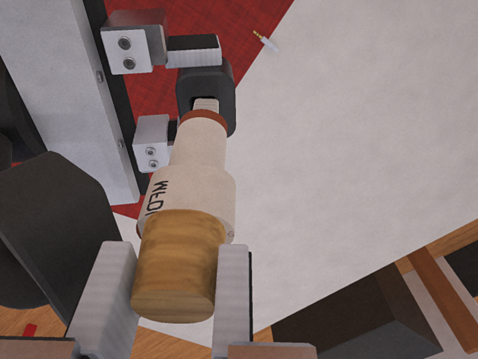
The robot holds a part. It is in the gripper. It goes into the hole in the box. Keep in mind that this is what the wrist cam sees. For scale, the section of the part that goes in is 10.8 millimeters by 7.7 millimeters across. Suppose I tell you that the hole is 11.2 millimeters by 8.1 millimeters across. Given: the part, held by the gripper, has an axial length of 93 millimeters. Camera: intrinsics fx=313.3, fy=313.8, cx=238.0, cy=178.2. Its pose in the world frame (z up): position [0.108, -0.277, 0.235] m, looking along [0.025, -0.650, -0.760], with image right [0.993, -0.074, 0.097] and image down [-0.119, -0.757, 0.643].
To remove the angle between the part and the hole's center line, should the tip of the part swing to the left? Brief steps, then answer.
Tip at [207, 105]
50 mm back along its center line: [194, 182]
If it were straight, that would be at [208, 175]
The difference has a component of 14.5 px to the left
At about 2.99 px/mm, that's 14.5 / 2.99 = 4.8 mm
Its tail end leans asin(4.8 / 50) = 6° that way, so its tip points to the right
Answer: Yes
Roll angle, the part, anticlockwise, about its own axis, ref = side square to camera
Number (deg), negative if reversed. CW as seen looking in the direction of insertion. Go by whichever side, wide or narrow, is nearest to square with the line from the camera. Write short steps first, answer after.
Across its tip, its midline runs from [195, 105] to [218, 106]
Square to the camera, that would run from [195, 103] to [218, 108]
So it's rolled about 11° anticlockwise
Answer: 11
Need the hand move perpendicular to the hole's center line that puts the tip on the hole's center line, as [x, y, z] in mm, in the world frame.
[-1.7, 0.1, 0.0]
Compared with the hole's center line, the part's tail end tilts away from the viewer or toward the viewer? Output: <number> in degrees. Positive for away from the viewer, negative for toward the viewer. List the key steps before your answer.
If it were straight, the part would be seen about 27° from end-on
It's seen about 31° from end-on
Its tail end leans 31 - 27 = 4° away from the viewer, so its tip points toward the viewer
Answer: 4
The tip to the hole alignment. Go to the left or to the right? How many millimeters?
1.7 mm left
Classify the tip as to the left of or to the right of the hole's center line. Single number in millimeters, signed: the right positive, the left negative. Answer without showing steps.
1.7
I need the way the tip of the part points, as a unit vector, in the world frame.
[0.12, 0.05, -0.99]
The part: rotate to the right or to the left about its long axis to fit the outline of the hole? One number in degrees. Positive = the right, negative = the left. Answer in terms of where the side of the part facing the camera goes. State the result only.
-2
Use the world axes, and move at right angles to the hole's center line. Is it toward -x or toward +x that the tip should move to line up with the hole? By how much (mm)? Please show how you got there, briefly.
Move to the right ≈ -1.7 mm, along [0.99, -0.13, 0.01]
Move away from the viewer ≈ 0.1 mm, along [-0.13, -0.99, 0.00]
x: -1.7 × 0.99 + 0.1 × -0.13 = -1.7 mm
Answer: 1.7 mm -x
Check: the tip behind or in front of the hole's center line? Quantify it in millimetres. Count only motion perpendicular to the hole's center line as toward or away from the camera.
0.1 mm in front
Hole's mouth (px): [203, 105]
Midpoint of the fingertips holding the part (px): [180, 266]
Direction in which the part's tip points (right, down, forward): [0.01, -0.69, 0.73]
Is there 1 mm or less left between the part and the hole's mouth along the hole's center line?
Yes
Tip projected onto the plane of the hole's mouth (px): [207, 105]
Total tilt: 7°
